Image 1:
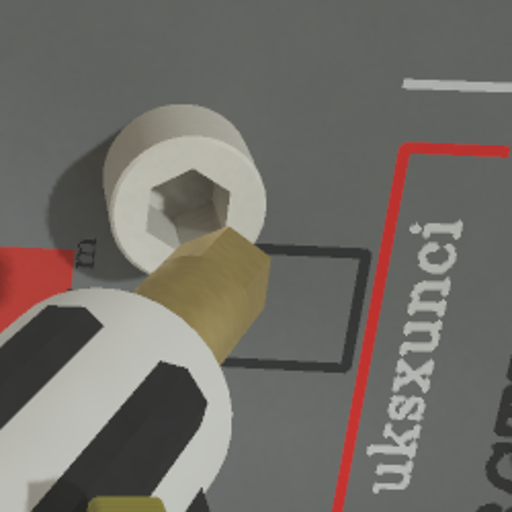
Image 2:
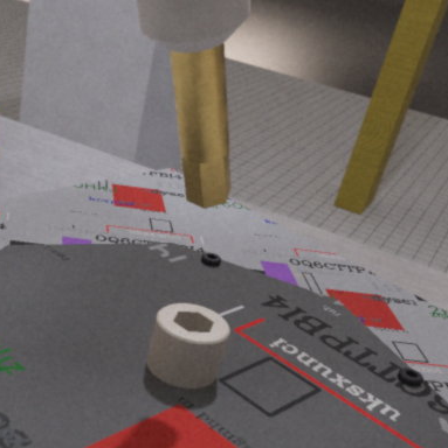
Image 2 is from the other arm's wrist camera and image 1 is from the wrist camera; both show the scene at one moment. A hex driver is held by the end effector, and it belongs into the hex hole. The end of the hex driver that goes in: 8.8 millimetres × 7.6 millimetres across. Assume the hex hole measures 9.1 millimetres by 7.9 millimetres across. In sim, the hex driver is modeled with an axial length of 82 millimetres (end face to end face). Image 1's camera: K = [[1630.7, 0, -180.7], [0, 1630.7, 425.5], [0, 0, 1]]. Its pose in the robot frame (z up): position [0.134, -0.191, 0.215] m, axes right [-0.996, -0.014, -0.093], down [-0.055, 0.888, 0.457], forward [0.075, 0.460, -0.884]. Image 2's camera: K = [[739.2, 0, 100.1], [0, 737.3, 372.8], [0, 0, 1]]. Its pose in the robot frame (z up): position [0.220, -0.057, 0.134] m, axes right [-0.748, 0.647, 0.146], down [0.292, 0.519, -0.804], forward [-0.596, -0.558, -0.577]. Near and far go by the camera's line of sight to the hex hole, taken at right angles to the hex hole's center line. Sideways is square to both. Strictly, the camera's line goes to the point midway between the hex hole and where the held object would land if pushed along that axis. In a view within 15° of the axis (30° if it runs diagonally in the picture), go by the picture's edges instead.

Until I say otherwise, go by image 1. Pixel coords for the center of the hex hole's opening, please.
(187, 211)
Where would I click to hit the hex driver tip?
(224, 273)
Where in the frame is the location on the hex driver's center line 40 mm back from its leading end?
(75, 444)
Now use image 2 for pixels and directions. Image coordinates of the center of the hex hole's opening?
(193, 321)
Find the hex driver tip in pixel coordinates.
(208, 197)
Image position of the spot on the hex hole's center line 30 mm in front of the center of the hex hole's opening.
(229, 183)
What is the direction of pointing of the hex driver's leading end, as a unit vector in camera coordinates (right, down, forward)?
[0.17, 0.67, 0.72]
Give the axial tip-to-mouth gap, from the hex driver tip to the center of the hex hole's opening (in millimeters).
25.9 mm
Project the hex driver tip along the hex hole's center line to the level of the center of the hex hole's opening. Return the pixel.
(180, 313)
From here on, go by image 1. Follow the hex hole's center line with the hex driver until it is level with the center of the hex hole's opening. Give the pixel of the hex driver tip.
(191, 175)
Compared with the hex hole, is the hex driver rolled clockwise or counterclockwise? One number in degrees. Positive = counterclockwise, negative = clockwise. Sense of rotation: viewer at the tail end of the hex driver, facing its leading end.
+1
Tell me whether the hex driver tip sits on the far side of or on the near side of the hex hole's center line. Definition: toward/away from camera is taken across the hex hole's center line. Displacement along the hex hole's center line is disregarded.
near side
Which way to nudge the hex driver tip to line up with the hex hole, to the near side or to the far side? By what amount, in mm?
far side, 3.5 mm
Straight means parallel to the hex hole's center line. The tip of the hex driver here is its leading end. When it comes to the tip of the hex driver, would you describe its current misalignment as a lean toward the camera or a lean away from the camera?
Away
